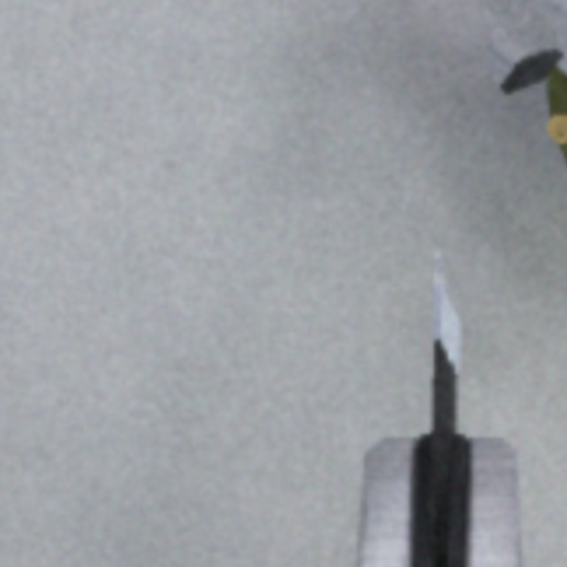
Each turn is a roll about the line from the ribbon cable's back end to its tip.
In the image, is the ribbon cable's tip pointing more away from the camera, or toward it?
Away
